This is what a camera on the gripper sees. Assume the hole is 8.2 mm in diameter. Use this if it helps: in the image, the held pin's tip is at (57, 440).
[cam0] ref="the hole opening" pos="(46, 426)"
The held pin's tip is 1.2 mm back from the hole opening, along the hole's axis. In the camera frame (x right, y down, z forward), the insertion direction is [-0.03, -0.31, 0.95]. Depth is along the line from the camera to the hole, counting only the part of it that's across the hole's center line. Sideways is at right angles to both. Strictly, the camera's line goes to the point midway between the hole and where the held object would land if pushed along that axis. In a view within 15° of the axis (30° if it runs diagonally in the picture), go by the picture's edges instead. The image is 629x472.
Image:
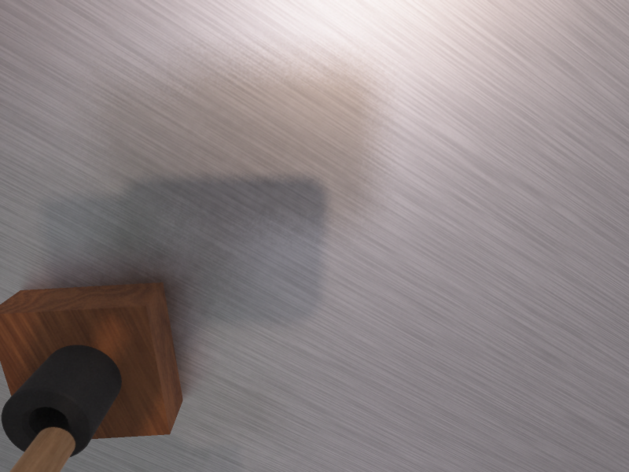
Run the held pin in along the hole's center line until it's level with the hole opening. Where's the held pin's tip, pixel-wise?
(60, 435)
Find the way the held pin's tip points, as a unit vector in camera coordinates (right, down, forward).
[-0.03, -0.32, 0.95]
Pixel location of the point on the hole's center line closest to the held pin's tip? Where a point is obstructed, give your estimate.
(43, 430)
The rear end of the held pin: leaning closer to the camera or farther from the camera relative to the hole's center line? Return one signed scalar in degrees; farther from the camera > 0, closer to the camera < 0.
0
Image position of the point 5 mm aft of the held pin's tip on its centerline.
(44, 459)
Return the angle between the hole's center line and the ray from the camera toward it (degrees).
48°
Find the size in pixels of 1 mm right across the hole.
5.0
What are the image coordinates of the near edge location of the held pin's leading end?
(65, 430)
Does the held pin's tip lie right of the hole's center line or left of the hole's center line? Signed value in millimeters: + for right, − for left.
4
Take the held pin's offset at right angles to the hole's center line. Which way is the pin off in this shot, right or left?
It's off to the right.
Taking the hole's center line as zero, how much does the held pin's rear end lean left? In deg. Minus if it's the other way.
0
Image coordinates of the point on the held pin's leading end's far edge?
(50, 449)
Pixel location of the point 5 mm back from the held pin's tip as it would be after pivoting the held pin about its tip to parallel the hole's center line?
(44, 459)
